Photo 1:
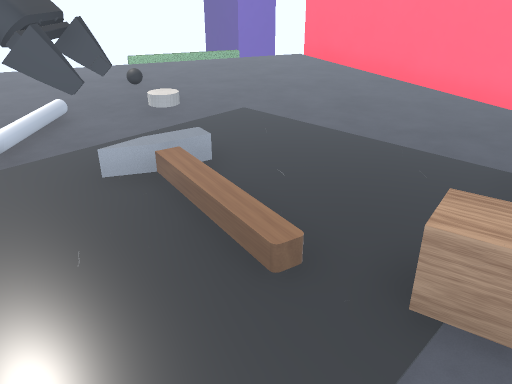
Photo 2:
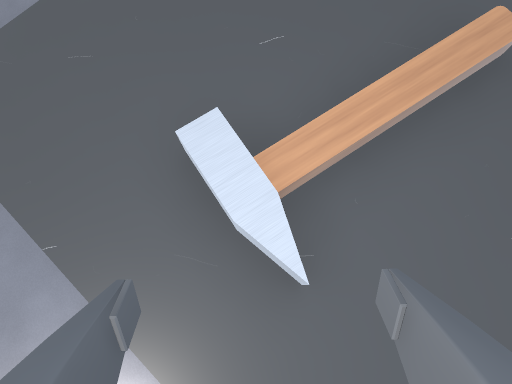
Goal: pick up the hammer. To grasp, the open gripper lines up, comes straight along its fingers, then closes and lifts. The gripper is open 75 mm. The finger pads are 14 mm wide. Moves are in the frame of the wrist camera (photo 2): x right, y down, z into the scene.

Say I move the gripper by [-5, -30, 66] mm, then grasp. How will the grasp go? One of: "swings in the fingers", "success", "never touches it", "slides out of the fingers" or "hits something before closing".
slides out of the fingers

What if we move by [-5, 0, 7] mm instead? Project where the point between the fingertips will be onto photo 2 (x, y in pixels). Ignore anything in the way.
[243, 283]

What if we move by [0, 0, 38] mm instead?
[256, 263]

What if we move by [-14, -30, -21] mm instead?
[203, 195]
